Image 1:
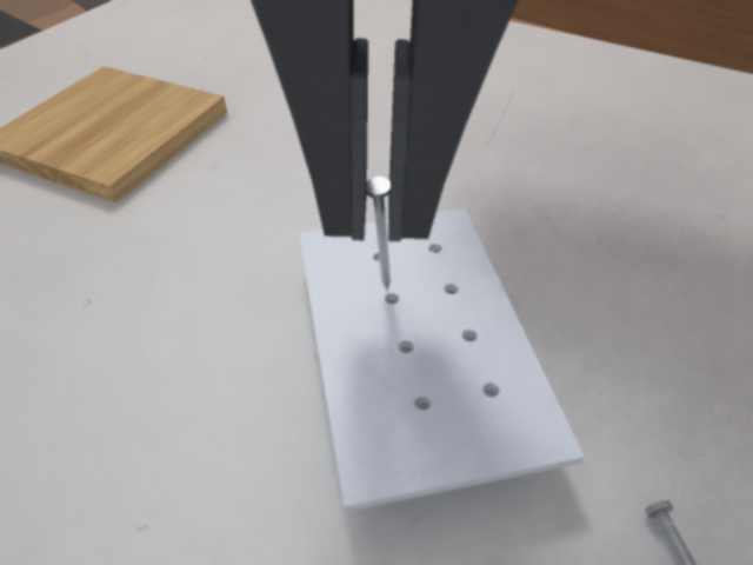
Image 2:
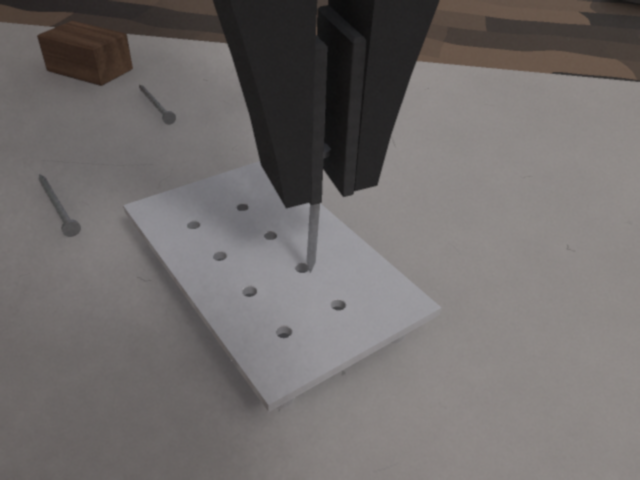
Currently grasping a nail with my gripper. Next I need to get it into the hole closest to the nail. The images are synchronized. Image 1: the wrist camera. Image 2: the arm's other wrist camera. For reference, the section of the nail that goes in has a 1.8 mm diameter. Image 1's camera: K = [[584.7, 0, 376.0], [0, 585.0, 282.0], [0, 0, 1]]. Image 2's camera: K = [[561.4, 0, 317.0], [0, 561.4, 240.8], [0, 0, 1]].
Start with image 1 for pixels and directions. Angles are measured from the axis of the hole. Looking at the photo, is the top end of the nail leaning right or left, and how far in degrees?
Left, 3°
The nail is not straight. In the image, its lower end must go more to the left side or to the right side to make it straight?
left
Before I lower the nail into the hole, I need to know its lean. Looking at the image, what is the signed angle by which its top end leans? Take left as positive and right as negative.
3°
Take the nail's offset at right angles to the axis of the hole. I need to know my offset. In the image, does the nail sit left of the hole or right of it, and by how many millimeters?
Left of it, 0.9 mm
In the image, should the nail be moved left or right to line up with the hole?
Right
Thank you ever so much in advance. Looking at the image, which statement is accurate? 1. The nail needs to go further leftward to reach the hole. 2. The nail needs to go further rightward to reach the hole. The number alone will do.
2
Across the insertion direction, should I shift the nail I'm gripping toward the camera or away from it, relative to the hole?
I should shift it toward the camera.
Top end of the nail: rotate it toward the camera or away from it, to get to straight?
Away
